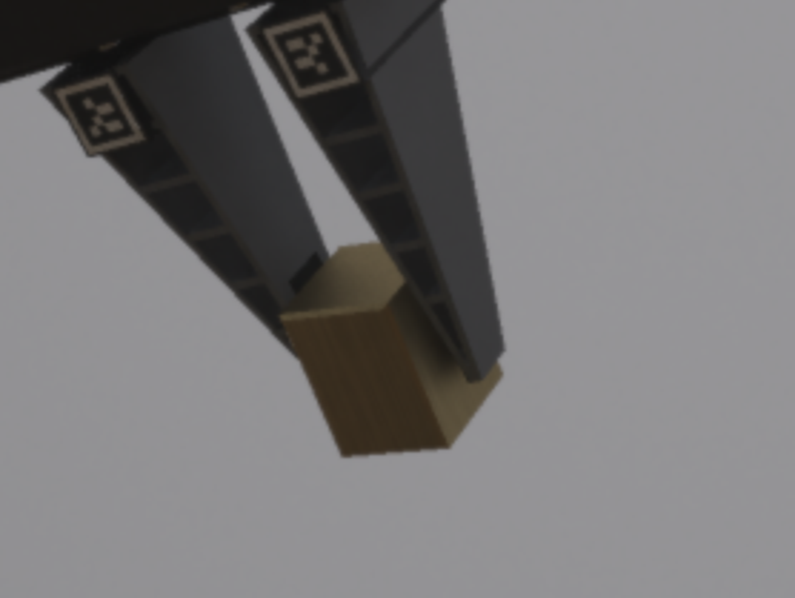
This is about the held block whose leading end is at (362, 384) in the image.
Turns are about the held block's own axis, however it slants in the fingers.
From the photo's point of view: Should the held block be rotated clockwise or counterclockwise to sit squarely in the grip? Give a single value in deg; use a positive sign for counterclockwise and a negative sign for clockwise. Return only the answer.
5

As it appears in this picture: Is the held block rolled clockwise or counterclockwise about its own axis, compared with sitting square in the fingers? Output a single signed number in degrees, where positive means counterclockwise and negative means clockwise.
-5
